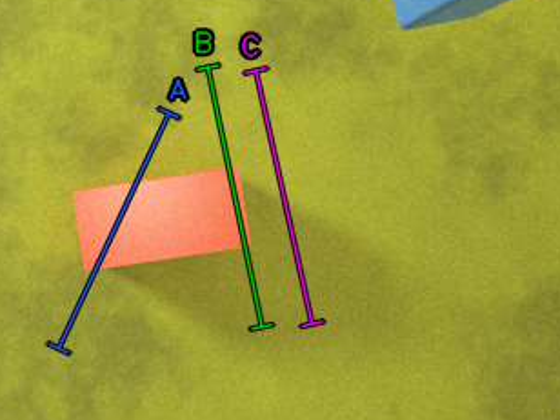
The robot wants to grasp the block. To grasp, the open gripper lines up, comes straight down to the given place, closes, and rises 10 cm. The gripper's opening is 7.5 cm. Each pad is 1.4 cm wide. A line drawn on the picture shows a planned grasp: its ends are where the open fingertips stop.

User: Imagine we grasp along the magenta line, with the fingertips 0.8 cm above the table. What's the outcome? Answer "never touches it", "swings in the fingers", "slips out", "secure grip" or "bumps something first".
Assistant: never touches it
